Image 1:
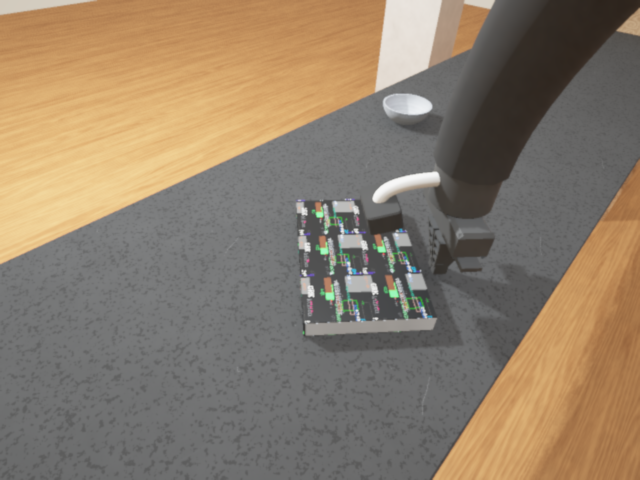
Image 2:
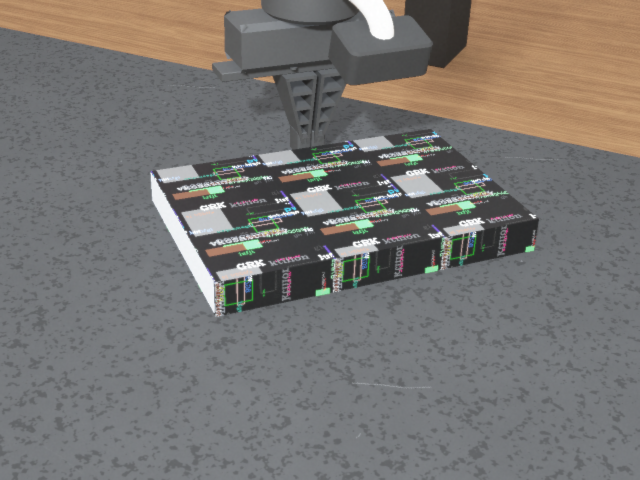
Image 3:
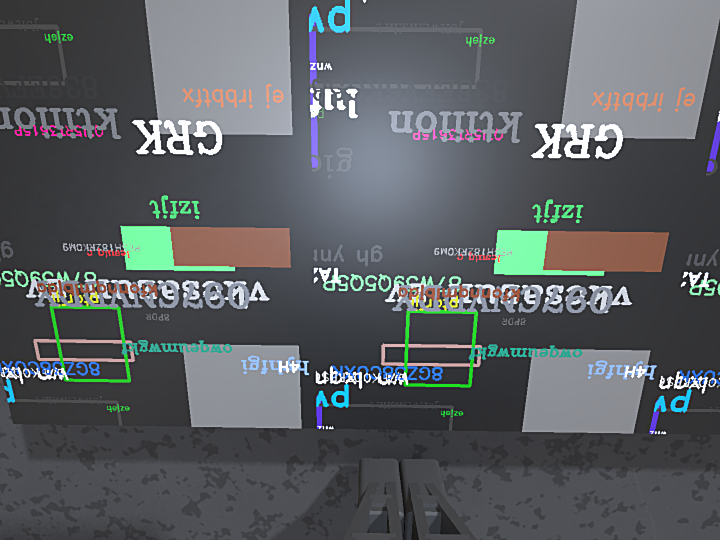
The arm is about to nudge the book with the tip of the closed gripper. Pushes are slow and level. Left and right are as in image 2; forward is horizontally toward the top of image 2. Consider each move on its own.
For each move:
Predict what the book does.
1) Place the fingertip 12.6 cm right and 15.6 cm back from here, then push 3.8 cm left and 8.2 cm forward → It slides, and turns counterclockwise by about 25° (seen from above).
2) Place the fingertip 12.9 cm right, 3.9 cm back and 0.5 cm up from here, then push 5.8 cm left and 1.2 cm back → It slides, and turns counterclockwise by about 5° (seen from above).
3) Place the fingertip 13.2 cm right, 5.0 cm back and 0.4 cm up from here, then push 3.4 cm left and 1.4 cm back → It slides along with almost no turn.
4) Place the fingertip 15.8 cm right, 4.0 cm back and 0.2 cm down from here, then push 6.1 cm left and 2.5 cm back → It slides along with almost no turn.
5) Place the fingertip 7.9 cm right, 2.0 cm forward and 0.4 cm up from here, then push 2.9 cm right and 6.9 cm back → It slides, and turns clockwise by about 25° (seen from above).
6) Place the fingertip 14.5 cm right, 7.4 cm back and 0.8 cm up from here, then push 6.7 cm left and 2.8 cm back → It slides, and turns clockwise by about 5° (seen from above).
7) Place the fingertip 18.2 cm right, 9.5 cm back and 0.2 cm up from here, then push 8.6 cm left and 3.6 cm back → It slides, and turns clockwise by about 15° (seen from above).
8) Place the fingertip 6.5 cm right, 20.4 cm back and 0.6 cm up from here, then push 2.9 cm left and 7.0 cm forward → It slides along with almost no turn.
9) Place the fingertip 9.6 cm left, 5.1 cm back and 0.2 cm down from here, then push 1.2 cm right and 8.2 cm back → It slides, and turns counterclockwise by about 25° (seen from above).
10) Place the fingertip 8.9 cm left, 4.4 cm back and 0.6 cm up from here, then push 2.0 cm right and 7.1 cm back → It slides, and turns counterclockwise by about 20° (seen from above).
